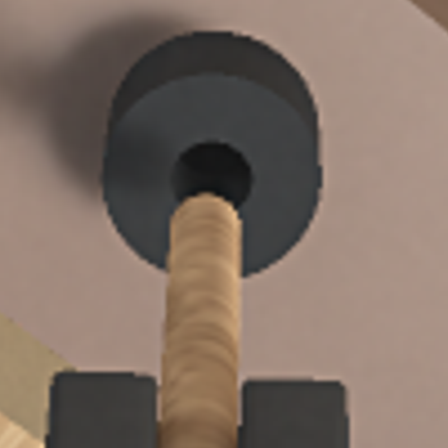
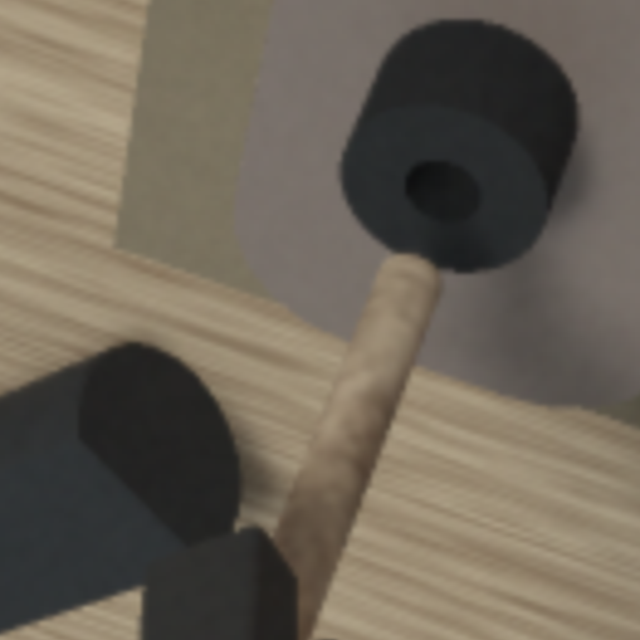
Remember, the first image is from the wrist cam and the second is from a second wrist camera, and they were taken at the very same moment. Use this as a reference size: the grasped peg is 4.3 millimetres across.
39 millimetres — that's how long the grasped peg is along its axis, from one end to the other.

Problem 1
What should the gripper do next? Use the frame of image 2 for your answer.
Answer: It's lined up and straight, so guide it straight in.
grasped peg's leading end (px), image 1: (205, 226)
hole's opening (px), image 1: (211, 180)
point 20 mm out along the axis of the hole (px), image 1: (206, 302)
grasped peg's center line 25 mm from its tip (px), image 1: (198, 400)
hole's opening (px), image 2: (442, 191)
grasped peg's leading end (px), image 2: (411, 277)
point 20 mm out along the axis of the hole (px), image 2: (358, 404)
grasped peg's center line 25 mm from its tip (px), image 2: (300, 562)
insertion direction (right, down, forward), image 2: [0.31, -0.79, 0.53]
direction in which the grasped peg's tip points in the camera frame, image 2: [0.31, -0.79, 0.54]
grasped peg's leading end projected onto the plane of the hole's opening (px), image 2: (444, 194)
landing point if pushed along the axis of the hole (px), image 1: (207, 179)
